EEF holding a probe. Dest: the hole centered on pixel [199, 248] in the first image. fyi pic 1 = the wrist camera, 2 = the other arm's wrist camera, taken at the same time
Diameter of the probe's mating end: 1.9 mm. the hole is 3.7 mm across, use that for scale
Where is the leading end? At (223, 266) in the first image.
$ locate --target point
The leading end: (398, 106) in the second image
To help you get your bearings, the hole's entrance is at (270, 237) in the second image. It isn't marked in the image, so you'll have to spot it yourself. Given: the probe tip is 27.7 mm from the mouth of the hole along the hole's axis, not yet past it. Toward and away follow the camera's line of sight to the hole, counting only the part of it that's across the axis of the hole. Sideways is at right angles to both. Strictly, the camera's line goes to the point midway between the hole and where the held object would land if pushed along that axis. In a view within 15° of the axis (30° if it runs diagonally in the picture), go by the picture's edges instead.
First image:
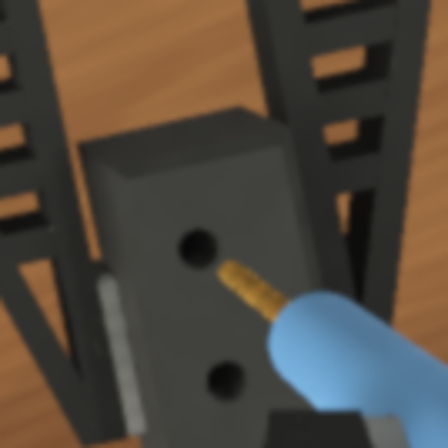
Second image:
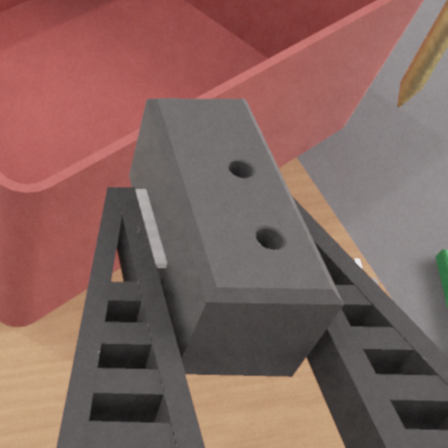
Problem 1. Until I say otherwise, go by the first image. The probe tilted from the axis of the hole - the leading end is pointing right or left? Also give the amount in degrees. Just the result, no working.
0 deg
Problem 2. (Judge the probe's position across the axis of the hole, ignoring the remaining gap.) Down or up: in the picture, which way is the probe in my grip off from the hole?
up
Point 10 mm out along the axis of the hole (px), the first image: (223, 267)
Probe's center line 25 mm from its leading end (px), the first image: (306, 331)
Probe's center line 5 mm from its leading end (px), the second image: (421, 68)
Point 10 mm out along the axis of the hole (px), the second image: (294, 189)
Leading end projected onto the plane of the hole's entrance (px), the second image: (305, 264)
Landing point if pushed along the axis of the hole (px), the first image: (156, 213)
